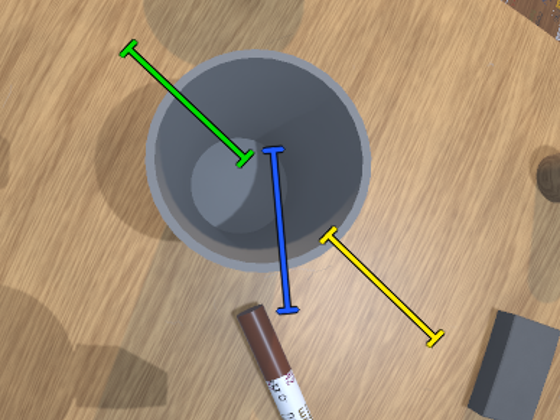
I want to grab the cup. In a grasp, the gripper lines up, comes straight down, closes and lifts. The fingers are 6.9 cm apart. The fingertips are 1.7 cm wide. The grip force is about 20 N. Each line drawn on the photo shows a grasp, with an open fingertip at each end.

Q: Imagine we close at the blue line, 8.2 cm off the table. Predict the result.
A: It's held firmly, and lifts cleanly.
